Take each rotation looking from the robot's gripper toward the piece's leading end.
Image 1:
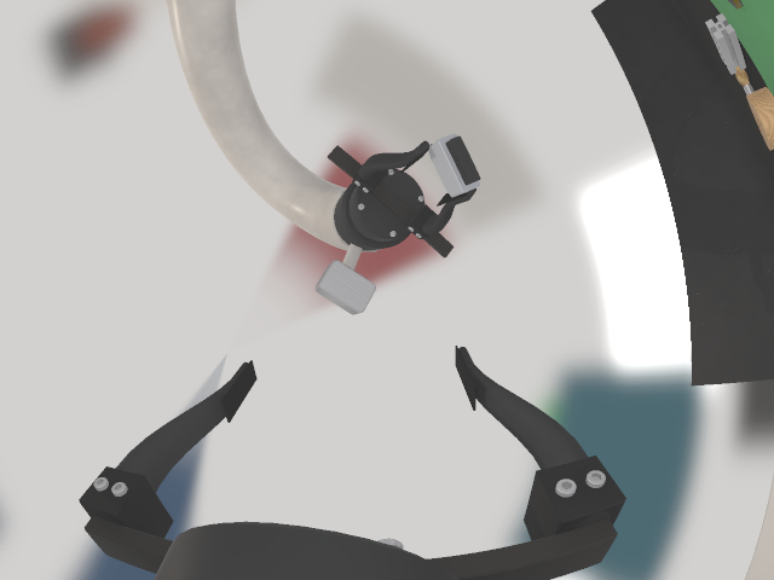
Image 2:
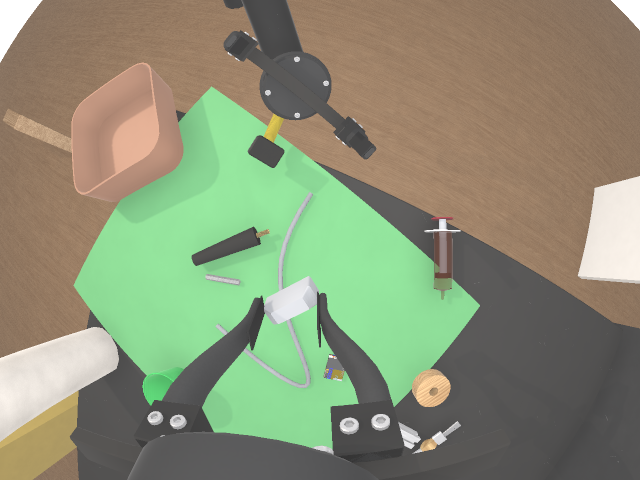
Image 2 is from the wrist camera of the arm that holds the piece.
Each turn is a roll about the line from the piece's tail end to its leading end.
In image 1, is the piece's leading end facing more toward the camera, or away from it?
toward
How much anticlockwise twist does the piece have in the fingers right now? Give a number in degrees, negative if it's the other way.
25
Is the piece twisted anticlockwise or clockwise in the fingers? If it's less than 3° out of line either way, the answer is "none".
anticlockwise
